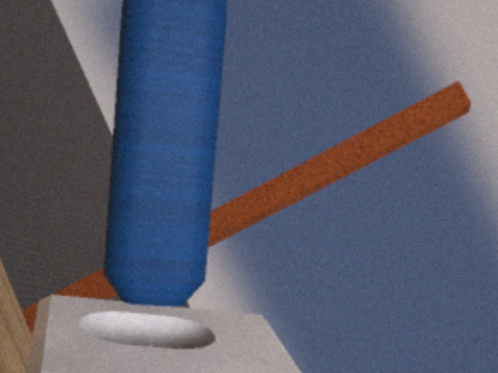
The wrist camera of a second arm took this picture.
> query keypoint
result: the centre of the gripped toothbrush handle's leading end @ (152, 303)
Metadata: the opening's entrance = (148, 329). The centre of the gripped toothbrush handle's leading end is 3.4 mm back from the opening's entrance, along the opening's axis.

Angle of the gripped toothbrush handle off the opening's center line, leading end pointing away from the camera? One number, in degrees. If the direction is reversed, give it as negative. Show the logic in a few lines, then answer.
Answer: If it were straight, the gripped toothbrush handle would be seen about 73° from end-on
It's seen about 82° from end-on
Its rear end leans 82 - 73 = 9° farther from the camera, so its leading end points closer to the camera
Answer: -9
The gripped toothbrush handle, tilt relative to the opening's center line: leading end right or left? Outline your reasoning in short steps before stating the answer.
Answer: Leading end at (152, 303)
30 mm back along its center line: (168, 102)
If it were straight, that would be at (181, 103)
The difference has a component of 13.4 px left
At about 6.95 px/mm, that's 13.4 / 6.95 = 1.9 mm
Its rear end leans asin(1.9 / 30) = 4° that way, so its leading end points right
Answer: Right
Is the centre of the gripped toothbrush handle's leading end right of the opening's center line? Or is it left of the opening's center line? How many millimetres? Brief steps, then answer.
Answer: Leading end at (152, 303), opening at (148, 329)
Gap along the axis ≈ 3.4 mm
Pushed straight in, it lands at (149, 324)
Its miss has a component of 0.7 px right
Scale that way ≈ 6.67 px/mm
Offset = 0.7 / 6.67 = 0.1 mm
Answer: 0.1 mm right
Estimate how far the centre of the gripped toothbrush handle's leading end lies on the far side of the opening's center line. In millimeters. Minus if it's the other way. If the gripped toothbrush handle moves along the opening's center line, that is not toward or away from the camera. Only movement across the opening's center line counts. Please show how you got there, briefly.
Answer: Leading end at (152, 303), opening at (148, 329)
Gap along the axis ≈ 3.4 mm
Pushed straight in, it lands at (149, 324)
Its miss has a component of 5.5 px farther from the camera
Scale that way ≈ 2.16 px/mm
Offset = 5.5 / 2.16 = 2.5 mm
Answer: +2.5
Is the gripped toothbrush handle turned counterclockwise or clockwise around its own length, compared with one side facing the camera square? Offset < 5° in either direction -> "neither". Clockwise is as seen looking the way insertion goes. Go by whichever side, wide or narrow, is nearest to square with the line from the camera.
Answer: Counterclockwise
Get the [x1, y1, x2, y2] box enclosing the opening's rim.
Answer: [79, 311, 215, 349]
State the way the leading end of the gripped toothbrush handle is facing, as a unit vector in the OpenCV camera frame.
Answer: [-0.09, 0.99, 0.09]
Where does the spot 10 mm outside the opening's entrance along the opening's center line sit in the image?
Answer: (157, 265)
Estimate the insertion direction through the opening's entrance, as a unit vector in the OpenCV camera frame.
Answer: [-0.17, 0.96, 0.24]
